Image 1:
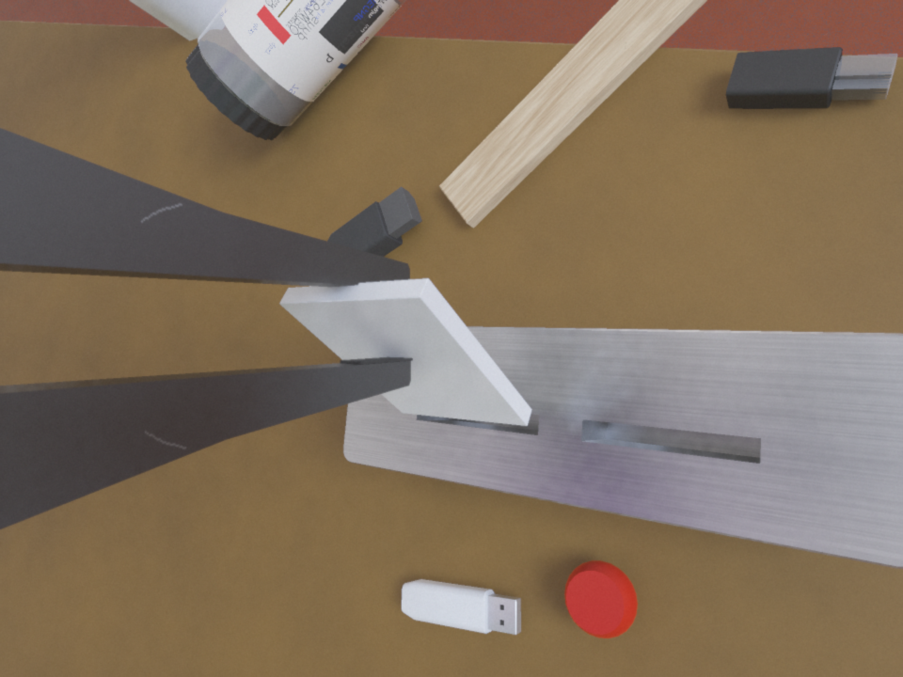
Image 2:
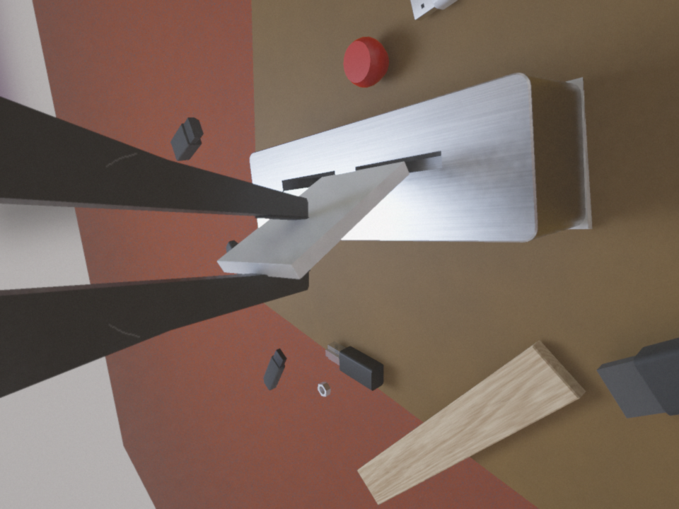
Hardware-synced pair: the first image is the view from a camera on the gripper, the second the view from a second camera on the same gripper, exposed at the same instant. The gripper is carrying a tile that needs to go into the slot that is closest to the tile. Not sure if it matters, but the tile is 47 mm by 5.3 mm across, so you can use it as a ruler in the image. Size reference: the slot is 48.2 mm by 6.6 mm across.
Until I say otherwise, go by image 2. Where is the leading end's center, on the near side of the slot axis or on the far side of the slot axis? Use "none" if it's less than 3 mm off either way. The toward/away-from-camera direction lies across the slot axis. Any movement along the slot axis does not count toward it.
Far side
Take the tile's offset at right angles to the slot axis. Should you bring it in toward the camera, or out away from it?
In toward the camera
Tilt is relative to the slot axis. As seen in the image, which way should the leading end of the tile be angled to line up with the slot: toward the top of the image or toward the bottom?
bottom
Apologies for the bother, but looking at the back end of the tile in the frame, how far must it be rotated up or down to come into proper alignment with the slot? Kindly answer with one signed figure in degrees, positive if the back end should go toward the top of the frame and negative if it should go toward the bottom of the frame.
+26.5°
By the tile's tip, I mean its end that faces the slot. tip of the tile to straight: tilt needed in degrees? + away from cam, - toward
-4.1°
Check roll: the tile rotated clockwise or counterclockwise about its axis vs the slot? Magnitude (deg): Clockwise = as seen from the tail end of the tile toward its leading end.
Counterclockwise, 0.4 degrees
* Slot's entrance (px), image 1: [473, 417]
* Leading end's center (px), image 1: [462, 411]
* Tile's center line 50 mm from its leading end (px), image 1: [376, 321]
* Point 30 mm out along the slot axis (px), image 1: [424, 417]
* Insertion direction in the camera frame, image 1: [0.54, 0.12, 0.83]
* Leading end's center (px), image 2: [361, 175]
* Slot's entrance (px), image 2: [394, 167]
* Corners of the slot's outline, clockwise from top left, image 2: [354, 166], [441, 150], [442, 168], [356, 180]
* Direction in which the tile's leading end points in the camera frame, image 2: [0.61, -0.59, 0.53]
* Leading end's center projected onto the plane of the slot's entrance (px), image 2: [387, 173]
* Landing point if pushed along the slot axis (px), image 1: [485, 412]
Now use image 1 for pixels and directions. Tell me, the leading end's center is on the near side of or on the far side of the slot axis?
Near side
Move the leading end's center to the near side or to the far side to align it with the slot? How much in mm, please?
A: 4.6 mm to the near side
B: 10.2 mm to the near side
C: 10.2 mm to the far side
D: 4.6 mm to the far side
D
